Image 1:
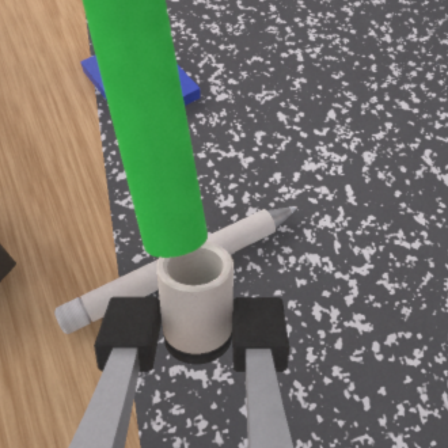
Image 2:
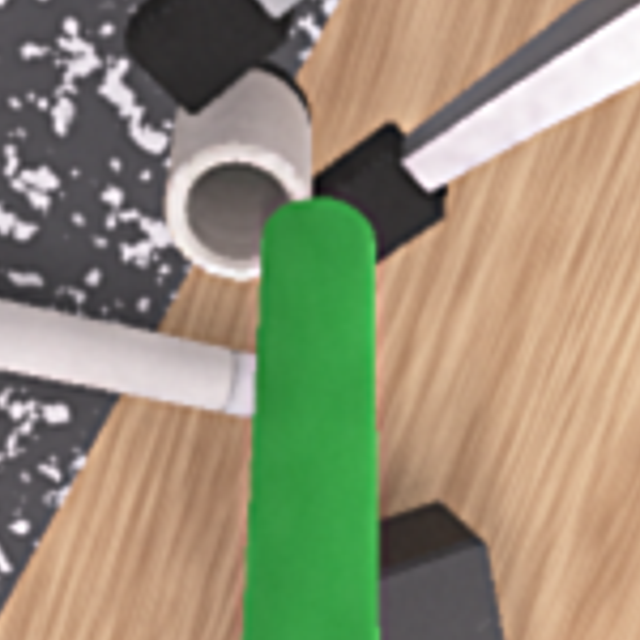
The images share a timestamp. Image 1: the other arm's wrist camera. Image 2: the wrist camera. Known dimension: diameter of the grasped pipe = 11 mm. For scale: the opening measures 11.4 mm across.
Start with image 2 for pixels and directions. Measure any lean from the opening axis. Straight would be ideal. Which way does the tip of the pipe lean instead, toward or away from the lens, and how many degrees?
Toward the lens, 12°
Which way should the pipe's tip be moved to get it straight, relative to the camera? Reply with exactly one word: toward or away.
away
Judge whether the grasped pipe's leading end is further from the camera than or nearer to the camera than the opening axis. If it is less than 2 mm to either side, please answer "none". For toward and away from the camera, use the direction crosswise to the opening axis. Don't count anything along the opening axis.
nearer
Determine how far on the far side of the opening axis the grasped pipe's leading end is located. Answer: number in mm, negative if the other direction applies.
-4.6
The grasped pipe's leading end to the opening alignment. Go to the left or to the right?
left
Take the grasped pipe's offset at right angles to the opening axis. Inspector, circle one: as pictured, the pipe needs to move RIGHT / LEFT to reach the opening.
Left
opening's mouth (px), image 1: (195, 262)
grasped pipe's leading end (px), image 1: (176, 240)
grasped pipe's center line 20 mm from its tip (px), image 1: (151, 127)
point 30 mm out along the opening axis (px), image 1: (189, 126)
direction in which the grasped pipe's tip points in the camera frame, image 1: [0.13, 0.89, 0.44]
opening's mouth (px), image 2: (238, 215)
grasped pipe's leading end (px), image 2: (318, 242)
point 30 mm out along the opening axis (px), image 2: (228, 378)
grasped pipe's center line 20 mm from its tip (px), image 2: (315, 395)
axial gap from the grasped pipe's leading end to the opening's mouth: 13.1 mm
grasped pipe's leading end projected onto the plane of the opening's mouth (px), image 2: (317, 178)
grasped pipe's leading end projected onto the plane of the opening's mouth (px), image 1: (180, 295)
